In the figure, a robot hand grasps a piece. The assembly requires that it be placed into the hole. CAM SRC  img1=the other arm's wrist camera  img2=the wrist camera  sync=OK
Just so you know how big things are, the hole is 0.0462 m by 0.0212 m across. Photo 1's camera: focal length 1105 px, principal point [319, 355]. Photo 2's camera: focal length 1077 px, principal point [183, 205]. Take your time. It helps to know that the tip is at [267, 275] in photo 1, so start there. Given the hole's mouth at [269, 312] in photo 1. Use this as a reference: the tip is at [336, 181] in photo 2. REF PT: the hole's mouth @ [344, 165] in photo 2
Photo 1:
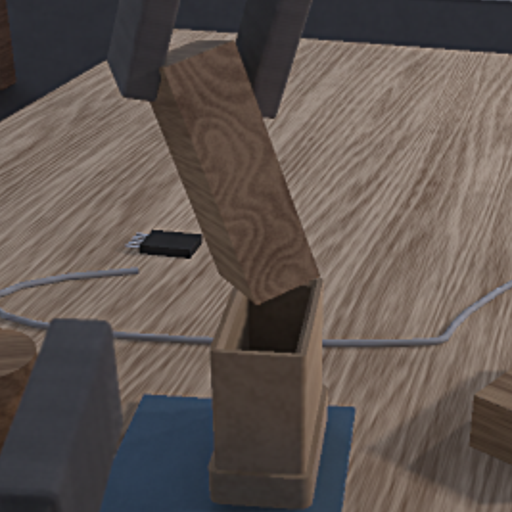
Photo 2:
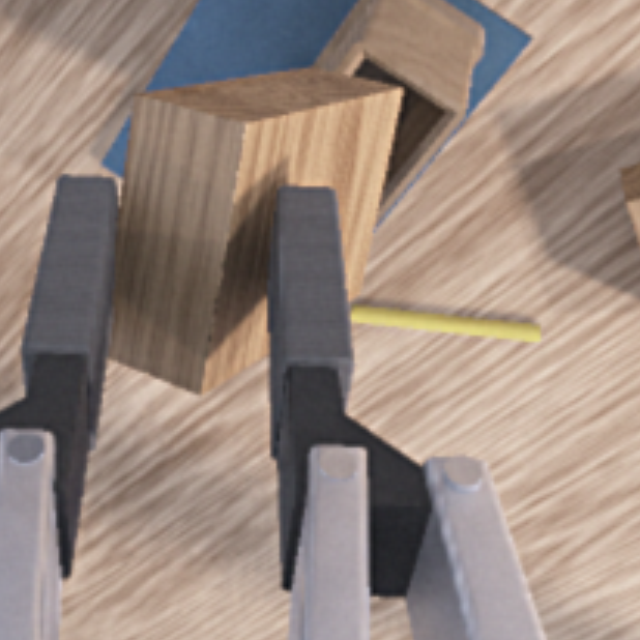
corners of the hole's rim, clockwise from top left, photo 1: [247, 278], [312, 281], [295, 350], [222, 346]
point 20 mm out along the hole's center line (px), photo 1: [268, 252]
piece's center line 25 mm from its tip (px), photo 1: [237, 199]
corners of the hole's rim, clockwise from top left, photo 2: [363, 59], [446, 114], [327, 261], [252, 212]
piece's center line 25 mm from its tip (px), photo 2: [286, 200]
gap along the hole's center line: 11.8 mm
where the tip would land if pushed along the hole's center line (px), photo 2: [344, 158]
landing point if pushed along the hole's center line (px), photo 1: [267, 310]
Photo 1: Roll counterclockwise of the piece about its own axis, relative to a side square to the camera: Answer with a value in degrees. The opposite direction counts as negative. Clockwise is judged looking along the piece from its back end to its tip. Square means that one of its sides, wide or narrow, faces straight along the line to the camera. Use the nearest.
11
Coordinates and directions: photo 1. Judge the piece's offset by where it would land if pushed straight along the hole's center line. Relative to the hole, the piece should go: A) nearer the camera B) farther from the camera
A
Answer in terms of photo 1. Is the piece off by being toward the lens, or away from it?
Away from the lens, 1.5 mm.
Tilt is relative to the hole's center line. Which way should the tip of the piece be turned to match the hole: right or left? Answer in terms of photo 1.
Left
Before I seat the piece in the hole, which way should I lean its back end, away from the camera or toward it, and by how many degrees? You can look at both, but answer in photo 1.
Toward the camera, by 8 degrees.
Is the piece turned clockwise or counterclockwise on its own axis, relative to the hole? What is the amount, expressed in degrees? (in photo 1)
26° counterclockwise
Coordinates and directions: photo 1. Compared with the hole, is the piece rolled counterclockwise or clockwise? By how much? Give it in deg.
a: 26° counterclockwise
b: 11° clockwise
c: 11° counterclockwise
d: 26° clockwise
a
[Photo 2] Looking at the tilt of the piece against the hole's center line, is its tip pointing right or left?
right
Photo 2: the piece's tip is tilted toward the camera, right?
no
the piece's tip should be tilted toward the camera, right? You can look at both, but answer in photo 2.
yes
